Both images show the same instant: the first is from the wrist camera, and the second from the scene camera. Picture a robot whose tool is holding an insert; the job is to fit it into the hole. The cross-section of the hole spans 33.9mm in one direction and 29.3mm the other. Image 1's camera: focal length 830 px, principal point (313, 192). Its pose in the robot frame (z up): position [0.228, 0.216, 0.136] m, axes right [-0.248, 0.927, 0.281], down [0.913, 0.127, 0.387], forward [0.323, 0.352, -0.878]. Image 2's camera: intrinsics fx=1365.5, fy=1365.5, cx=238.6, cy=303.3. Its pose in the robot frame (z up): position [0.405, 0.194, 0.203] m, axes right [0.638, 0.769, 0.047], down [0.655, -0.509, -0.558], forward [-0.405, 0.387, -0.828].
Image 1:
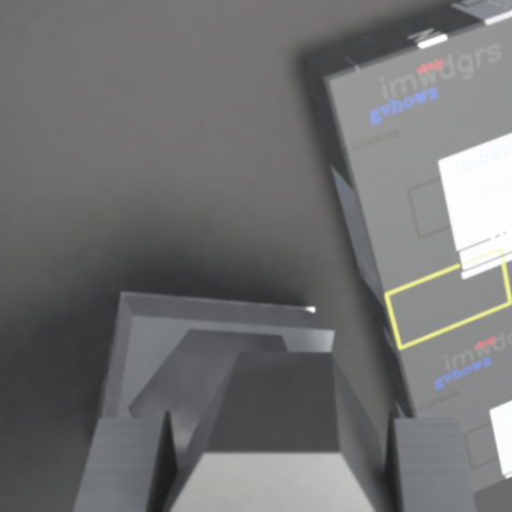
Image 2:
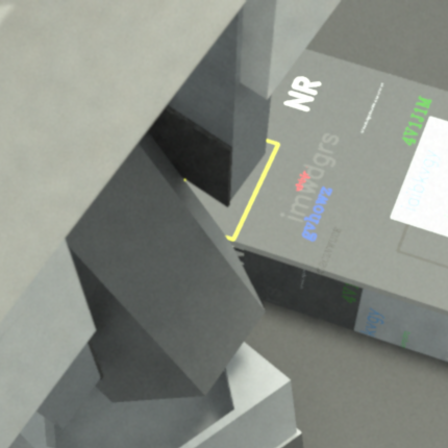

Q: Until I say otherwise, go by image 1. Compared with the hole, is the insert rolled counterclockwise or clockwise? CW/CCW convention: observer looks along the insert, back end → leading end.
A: counterclockwise
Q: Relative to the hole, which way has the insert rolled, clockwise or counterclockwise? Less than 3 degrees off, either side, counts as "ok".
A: counterclockwise
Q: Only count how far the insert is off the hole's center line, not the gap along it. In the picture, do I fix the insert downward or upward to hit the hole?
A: Fix it upward in the picture.
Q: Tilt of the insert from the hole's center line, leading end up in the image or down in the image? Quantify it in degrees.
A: down, 6 degrees
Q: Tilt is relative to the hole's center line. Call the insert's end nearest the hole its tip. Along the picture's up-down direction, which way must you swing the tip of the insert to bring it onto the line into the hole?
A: Upward
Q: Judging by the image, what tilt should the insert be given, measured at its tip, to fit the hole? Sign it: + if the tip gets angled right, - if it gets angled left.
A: -19°
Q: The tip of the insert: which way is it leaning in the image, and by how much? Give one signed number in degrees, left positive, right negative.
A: -19°
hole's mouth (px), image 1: (223, 411)
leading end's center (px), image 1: (285, 430)
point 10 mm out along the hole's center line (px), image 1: (237, 435)
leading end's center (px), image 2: (172, 320)
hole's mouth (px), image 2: (134, 387)
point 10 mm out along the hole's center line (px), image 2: (124, 344)
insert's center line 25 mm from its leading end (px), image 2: (96, 234)
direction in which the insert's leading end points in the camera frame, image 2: [0.39, 0.50, 0.77]
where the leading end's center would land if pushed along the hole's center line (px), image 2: (179, 356)
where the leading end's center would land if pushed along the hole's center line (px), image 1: (272, 411)
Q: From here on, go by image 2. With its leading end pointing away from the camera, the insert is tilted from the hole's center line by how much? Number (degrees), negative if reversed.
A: +7
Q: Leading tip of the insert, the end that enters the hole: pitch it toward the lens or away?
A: Toward the lens
